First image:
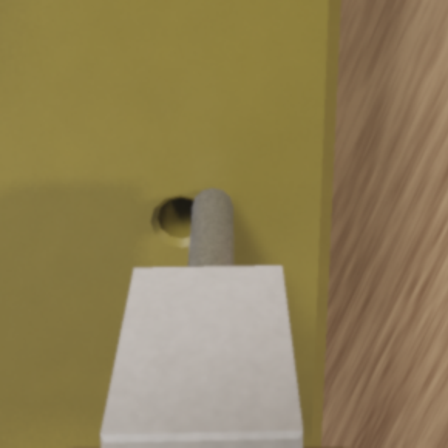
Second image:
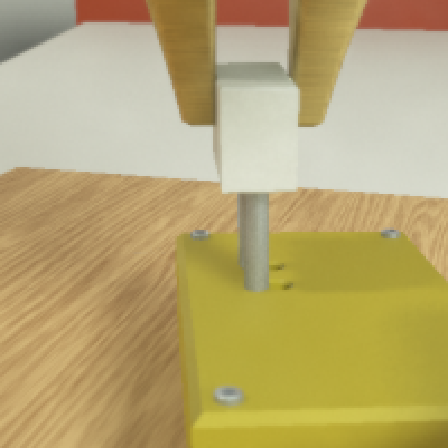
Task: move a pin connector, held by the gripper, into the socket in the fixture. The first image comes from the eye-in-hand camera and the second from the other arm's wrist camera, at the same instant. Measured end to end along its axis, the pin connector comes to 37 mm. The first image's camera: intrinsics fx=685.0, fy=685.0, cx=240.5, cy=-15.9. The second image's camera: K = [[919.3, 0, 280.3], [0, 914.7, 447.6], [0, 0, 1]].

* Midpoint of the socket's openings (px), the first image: (182, 263)
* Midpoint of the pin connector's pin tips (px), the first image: (213, 250)
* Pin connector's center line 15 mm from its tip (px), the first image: (210, 342)
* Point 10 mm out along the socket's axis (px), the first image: (174, 326)
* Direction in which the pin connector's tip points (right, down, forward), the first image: [-0.02, -0.24, 0.97]
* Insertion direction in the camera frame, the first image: [0.00, -0.29, 0.96]
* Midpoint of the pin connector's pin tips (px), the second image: (253, 275)
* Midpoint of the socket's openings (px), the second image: (271, 274)
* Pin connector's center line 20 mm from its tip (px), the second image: (252, 173)
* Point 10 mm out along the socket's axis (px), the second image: (272, 224)
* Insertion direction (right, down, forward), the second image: [-0.03, 0.88, 0.48]
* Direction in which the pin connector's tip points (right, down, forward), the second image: [-0.01, 0.85, 0.53]
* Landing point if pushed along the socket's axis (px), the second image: (253, 278)
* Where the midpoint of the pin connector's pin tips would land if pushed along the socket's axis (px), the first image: (213, 247)

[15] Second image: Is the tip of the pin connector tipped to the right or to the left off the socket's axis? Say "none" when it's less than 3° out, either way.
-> none

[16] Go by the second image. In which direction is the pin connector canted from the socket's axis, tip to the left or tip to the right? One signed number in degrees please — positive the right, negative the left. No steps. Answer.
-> 1

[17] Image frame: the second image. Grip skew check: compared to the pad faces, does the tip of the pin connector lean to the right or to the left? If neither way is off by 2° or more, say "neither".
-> neither

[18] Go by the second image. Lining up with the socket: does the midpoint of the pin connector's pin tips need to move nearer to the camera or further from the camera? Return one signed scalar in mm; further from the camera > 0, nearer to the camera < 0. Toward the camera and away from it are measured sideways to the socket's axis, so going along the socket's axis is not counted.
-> 2.8

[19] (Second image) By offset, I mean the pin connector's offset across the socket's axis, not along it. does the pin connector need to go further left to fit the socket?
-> no

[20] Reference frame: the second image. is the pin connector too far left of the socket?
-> yes

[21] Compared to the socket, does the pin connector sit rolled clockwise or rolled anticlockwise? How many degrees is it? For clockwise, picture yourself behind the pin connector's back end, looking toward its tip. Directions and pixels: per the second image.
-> 0°

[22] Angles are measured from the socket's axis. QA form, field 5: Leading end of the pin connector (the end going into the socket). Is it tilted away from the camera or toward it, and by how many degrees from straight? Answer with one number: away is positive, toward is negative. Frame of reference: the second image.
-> 3°

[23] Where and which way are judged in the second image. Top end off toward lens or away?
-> toward

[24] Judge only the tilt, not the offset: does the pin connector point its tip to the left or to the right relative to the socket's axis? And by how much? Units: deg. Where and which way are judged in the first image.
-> 1° left
